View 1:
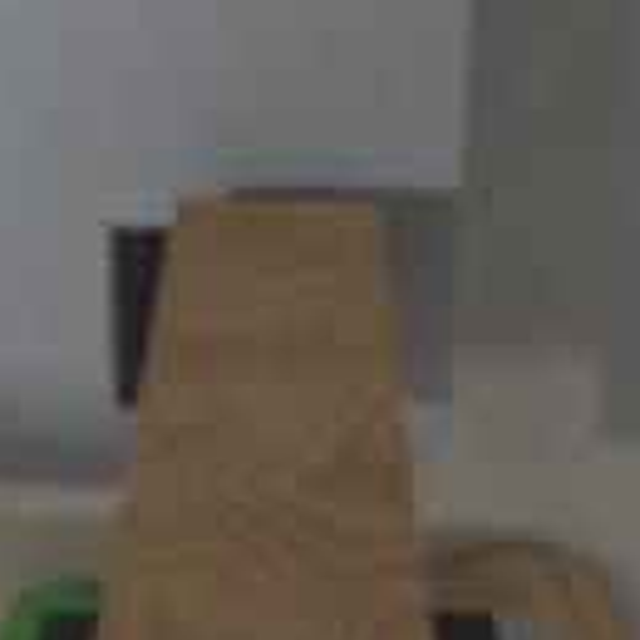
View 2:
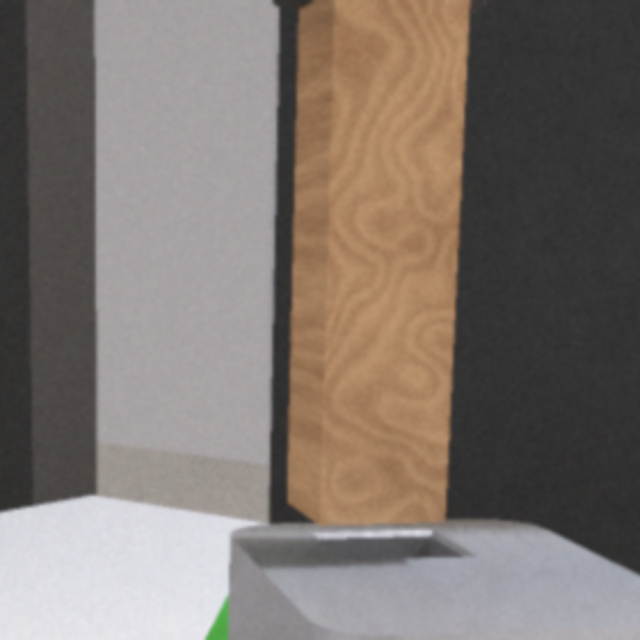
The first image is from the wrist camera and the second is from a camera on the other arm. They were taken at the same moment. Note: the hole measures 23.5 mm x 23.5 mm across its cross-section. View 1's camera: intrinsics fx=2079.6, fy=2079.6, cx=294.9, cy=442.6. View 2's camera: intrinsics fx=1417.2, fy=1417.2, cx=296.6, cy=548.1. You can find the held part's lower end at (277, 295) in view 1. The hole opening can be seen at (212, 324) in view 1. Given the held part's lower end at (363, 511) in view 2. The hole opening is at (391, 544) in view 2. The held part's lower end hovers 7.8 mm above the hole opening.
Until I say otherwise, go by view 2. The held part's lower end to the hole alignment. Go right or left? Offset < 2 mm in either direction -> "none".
right
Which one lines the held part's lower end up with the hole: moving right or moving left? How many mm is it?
right, 5.6 mm
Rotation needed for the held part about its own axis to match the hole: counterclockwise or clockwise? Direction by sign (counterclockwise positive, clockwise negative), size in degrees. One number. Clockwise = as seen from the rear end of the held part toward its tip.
-1
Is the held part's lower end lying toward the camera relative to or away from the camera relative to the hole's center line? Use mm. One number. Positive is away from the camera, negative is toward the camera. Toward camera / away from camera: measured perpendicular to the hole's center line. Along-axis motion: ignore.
-8.6
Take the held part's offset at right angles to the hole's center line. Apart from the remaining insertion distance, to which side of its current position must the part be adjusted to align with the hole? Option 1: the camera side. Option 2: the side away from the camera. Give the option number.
2
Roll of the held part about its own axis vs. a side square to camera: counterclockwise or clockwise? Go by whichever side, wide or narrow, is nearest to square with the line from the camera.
counterclockwise
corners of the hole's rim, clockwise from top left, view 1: (115, 230), (310, 234), (306, 414), (118, 411)
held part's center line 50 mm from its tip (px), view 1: (273, 465)
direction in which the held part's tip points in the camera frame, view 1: [0.00, -0.39, 0.92]
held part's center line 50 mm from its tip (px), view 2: (373, 236)
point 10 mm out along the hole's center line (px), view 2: (394, 493)
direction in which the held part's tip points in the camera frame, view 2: [-0.03, 0.98, 0.21]
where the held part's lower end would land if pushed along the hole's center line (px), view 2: (362, 552)
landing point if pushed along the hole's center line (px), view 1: (277, 274)
